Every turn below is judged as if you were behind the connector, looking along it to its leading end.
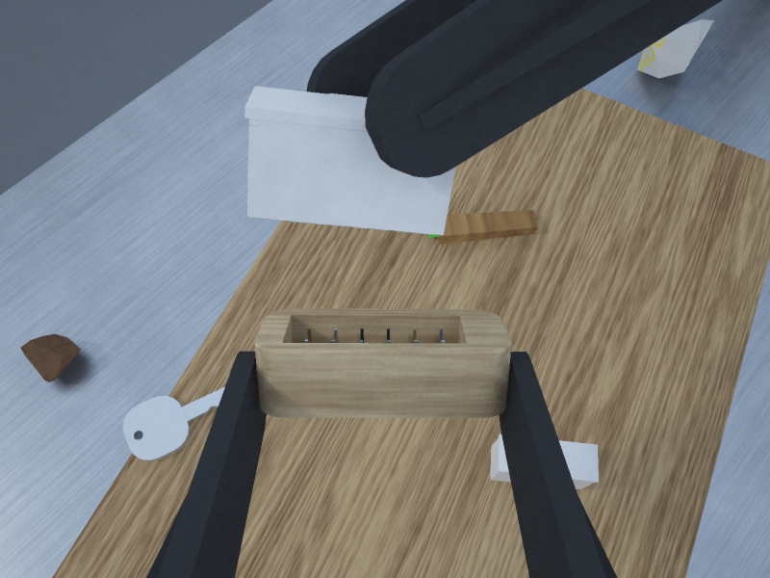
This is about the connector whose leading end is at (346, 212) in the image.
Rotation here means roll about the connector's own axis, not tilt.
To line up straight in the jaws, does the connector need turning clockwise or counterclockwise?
counterclockwise
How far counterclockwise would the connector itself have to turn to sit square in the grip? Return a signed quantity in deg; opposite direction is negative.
+24
